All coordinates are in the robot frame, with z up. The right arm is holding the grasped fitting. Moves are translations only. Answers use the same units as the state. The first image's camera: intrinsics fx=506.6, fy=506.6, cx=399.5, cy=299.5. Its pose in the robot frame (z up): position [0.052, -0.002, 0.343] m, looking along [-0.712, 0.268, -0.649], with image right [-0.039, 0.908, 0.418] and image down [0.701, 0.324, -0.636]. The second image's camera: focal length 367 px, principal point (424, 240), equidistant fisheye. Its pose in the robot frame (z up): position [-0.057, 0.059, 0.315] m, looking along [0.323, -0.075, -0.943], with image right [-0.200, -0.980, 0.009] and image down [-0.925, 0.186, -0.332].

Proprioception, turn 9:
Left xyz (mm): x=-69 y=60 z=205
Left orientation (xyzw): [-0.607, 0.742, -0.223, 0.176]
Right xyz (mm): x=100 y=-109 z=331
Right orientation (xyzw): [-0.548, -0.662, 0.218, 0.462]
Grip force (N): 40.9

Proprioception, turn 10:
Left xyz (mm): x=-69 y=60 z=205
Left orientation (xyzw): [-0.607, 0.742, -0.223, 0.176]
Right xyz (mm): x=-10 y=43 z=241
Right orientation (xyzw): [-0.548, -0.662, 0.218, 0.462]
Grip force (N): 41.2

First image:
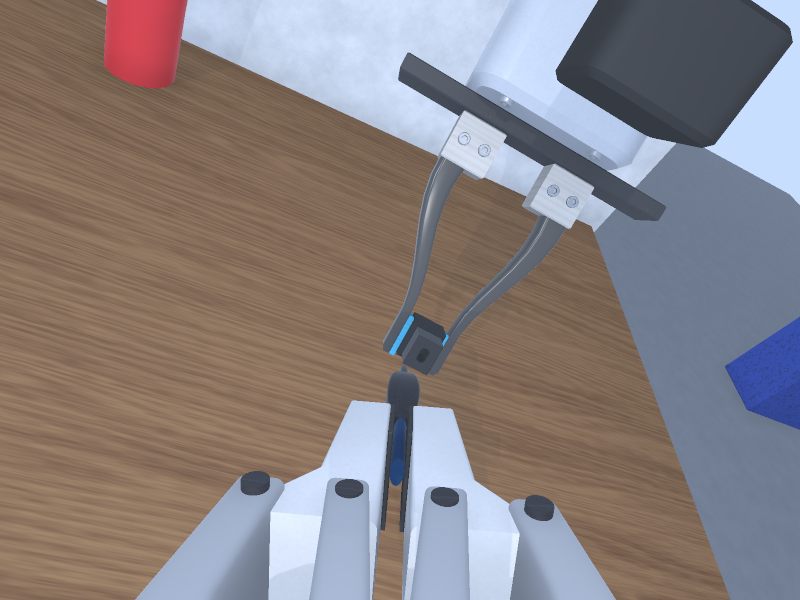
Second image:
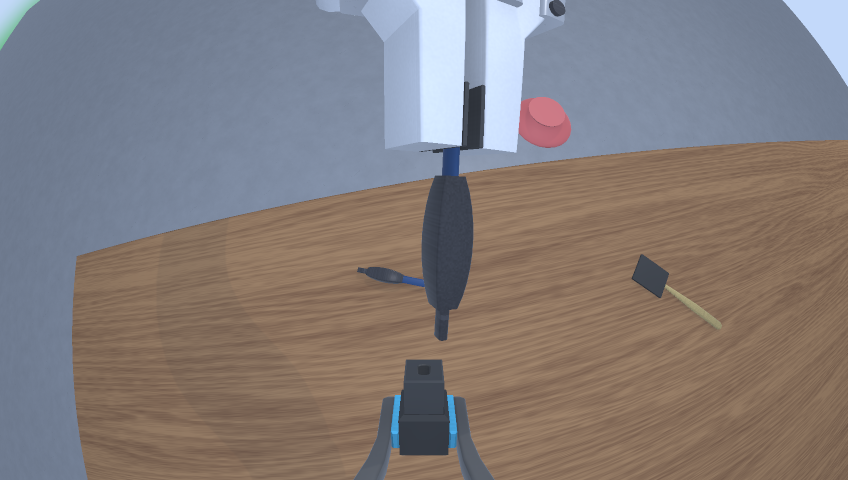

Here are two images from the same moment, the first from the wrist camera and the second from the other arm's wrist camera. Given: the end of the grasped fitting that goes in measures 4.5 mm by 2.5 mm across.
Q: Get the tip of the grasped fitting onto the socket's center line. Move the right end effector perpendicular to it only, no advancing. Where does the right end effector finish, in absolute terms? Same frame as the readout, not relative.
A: x=-12 y=48 z=246
